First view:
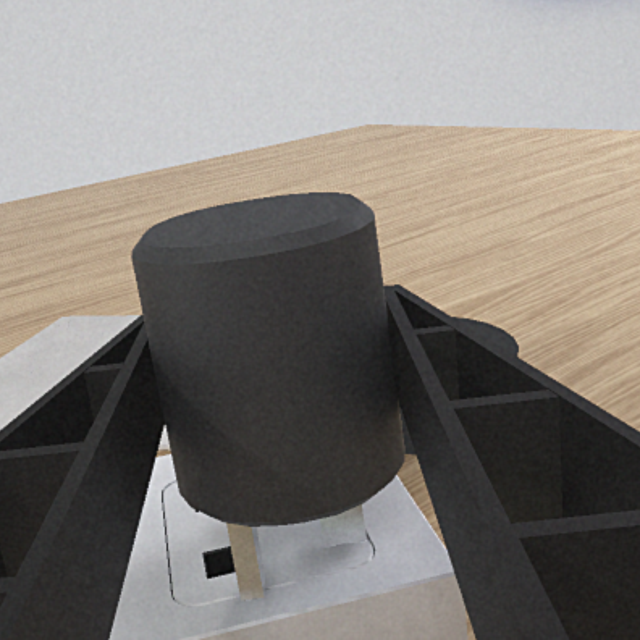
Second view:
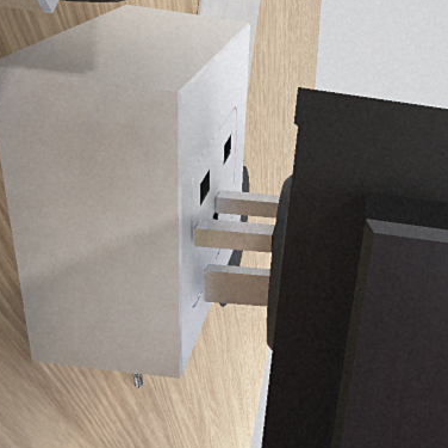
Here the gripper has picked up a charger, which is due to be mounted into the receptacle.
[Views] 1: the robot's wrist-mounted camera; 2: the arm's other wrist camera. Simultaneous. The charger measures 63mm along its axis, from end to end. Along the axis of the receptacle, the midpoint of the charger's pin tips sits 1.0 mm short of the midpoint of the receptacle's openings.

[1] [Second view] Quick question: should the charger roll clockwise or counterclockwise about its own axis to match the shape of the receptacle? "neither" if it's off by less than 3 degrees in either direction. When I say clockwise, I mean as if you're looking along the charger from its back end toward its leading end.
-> Counterclockwise
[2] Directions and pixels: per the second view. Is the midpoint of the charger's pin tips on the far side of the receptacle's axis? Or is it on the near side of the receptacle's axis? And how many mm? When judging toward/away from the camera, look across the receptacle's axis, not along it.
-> 8 mm to the near side
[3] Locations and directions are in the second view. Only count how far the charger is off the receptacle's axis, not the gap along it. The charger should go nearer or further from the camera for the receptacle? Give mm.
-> Further, 8 mm.
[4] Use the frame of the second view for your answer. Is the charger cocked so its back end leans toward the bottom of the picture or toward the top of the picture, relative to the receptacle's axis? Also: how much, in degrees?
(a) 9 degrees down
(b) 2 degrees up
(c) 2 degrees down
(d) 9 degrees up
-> b
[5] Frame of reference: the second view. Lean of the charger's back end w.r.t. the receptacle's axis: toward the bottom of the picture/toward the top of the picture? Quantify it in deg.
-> 2 degrees up
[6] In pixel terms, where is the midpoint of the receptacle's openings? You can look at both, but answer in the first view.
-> (258, 518)
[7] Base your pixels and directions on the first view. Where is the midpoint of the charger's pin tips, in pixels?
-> (305, 545)
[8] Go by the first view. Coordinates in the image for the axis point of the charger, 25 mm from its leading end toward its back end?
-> (285, 423)
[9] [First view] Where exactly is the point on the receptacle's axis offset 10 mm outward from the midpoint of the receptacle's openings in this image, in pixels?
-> (252, 474)
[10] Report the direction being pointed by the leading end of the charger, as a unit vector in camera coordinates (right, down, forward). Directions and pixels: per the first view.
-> [0.15, 0.96, 0.22]
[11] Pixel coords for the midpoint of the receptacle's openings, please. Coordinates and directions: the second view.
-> (216, 201)
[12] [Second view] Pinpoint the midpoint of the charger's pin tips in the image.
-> (205, 253)
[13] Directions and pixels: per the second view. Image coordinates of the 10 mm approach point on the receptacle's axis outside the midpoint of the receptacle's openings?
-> (255, 206)
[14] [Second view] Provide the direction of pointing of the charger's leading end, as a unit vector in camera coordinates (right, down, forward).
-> [-0.99, -0.09, -0.07]
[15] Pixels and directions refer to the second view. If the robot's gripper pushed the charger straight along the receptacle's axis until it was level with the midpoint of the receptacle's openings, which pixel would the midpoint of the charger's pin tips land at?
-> (201, 252)
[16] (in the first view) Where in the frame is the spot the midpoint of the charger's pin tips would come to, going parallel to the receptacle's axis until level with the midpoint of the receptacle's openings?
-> (306, 549)
